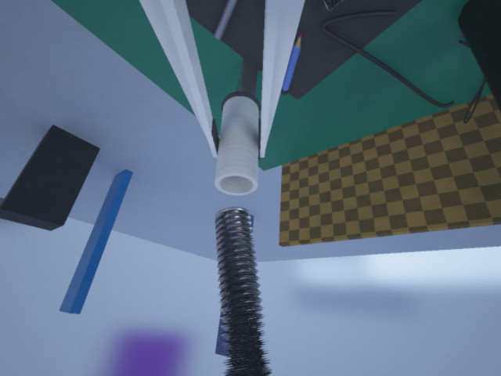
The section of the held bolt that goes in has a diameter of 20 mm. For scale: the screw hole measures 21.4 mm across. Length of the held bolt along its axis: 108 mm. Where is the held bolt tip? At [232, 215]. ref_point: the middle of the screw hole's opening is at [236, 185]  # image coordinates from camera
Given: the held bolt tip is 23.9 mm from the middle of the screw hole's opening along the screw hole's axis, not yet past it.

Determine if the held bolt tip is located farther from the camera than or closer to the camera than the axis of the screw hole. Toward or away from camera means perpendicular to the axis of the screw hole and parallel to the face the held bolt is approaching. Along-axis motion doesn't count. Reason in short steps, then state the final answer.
Tip at [232, 215], screw hole at [236, 185]
Gap along the axis ≈ 23.9 mm
Pushed straight in, it lands at [234, 178]
Its miss has a component of 6.8 px closer to the camera
Scale that way ≈ 0.85 px/mm
Offset = 6.8 / 0.85 = 8.0 mm
=> closer

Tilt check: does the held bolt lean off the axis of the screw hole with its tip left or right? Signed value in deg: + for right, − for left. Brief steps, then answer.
Tip at [232, 215]
50 mm back along its center line: [242, 316]
If it were straight, that would be at [225, 317]
The difference has a component of 16.5 px right
At about 2.27 px/mm, that's 16.5 / 2.27 = 7.3 mm
Its tail end leans asin(7.3 / 50) = 8° that way, so its tip points left
=> -8

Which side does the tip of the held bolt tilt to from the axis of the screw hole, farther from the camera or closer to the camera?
farther

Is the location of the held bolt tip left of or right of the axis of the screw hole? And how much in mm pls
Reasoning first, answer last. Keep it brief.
Tip at [232, 215], screw hole at [236, 185]
Gap along the axis ≈ 23.9 mm
Pushed straight in, it lands at [234, 178]
Its miss has a component of 1.9 px left
Scale that way ≈ 1.63 px/mm
Offset = 1.9 / 1.63 = 1.2 mm
=> left, 1.2 mm
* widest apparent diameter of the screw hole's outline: 34 px
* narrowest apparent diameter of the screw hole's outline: 17 px
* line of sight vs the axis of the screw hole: 59 degrees
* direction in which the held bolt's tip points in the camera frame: [-0.14, -0.84, 0.53]
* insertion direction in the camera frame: [0.02, -0.87, 0.49]
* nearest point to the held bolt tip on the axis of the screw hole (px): [234, 220]
